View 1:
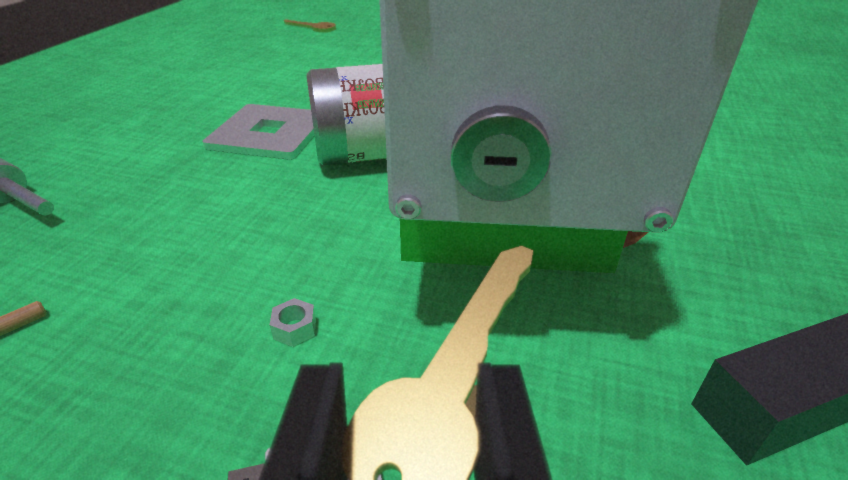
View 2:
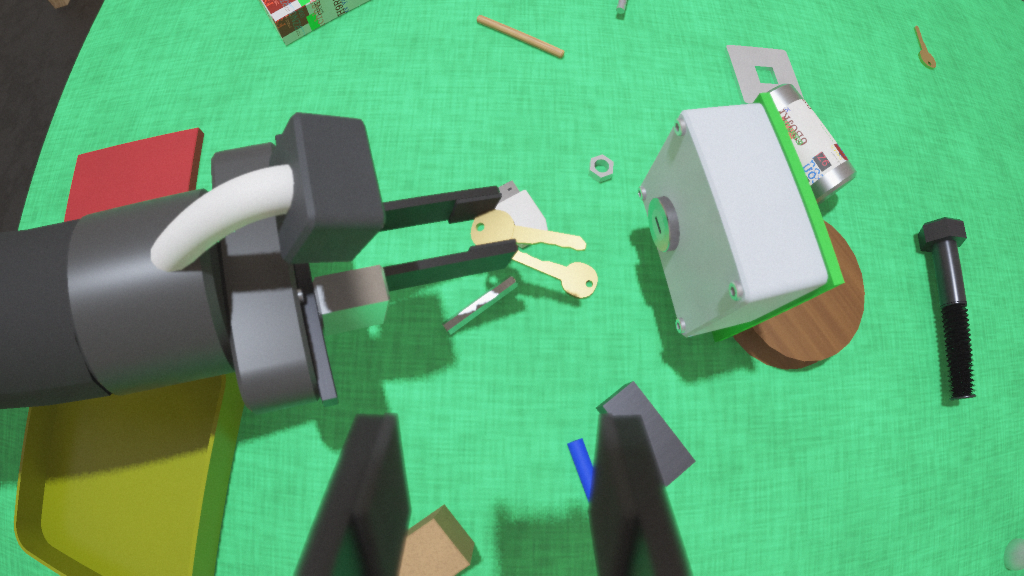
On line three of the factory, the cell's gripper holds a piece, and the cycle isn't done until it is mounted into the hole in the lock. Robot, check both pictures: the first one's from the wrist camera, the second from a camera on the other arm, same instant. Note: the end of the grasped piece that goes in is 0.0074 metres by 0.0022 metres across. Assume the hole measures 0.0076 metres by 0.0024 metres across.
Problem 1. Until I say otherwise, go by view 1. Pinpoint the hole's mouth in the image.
(500, 161)
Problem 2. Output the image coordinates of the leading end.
(526, 251)
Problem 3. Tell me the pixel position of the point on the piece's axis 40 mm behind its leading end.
(409, 446)
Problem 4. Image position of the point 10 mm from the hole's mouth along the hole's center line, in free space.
(502, 183)
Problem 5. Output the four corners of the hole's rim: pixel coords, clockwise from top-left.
(484, 155), (517, 157), (516, 166), (483, 164)
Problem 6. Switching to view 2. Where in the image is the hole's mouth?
(658, 225)
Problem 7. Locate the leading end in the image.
(585, 247)
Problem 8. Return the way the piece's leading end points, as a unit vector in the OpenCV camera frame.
[0.95, 0.20, -0.25]
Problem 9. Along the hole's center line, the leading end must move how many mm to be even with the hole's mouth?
33.1 mm
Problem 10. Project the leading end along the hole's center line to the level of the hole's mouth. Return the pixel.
(660, 233)
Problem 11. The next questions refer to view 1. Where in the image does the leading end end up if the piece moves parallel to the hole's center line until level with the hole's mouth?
(516, 162)
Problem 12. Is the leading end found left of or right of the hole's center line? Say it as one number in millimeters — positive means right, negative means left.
+3.6
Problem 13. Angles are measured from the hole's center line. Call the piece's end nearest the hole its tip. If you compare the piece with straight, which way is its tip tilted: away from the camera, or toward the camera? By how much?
Toward the camera, 9 degrees
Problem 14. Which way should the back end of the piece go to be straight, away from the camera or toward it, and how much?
Toward the camera, 9 degrees.
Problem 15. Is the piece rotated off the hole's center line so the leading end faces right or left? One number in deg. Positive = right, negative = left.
+28
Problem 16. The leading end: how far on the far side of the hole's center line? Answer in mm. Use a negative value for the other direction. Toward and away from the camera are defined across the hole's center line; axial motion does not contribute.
+0.8
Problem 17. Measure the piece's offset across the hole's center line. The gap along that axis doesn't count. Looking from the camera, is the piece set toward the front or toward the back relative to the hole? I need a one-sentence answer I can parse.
It is set toward the back.
